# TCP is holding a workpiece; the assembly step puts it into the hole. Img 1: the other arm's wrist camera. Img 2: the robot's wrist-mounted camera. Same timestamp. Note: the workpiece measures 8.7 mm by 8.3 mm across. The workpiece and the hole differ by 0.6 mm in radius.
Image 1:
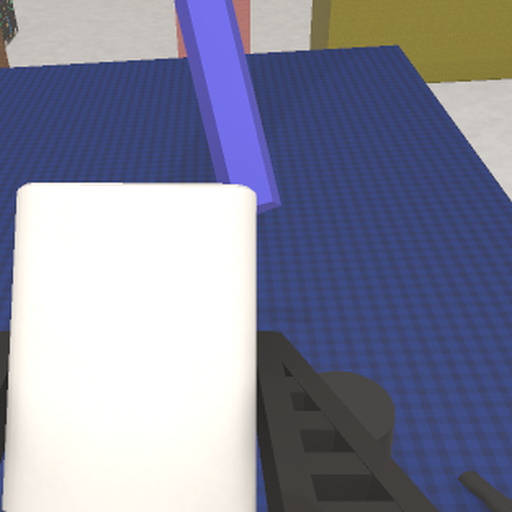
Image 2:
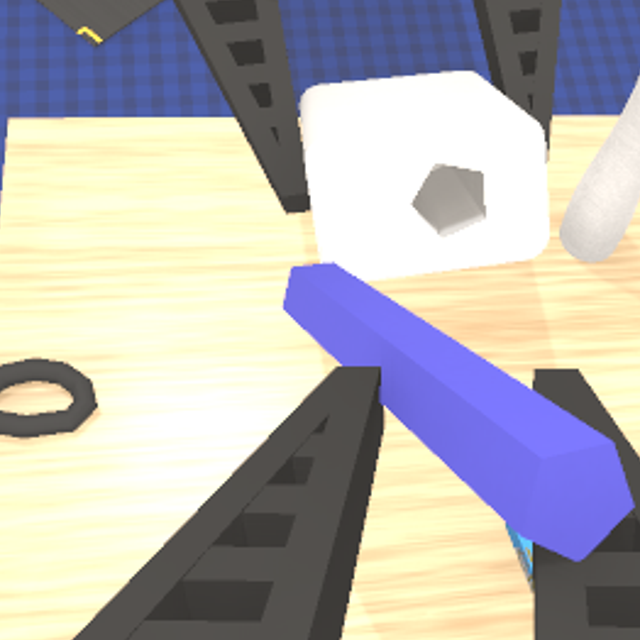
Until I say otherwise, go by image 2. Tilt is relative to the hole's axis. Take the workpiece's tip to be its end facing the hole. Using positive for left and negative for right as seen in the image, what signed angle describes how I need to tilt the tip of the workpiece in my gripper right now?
-15°
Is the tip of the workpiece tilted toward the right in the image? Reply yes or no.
no
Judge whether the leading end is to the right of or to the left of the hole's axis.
Left
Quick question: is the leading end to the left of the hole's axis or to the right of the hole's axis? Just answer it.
Left
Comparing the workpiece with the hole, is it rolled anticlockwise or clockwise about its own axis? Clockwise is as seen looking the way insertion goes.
Anticlockwise
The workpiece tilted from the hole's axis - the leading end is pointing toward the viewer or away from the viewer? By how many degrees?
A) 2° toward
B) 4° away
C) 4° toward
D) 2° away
B
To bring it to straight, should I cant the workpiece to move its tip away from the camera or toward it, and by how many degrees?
Tip toward the camera, 4°
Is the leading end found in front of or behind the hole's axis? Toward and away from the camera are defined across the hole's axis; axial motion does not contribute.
Behind
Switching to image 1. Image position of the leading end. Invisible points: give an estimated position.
(253, 210)
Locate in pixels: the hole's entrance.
(123, 206)
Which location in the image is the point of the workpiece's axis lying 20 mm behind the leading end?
(223, 83)
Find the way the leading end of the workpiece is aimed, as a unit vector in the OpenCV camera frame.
[0.23, 0.97, -0.01]
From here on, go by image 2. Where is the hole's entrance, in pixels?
(451, 199)
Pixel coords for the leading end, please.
(314, 292)
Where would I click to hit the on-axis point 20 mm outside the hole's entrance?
(480, 247)
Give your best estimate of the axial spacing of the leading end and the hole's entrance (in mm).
2.5
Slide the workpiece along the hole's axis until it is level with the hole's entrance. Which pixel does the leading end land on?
(314, 286)
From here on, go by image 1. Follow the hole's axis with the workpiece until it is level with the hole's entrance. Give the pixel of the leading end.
(253, 226)
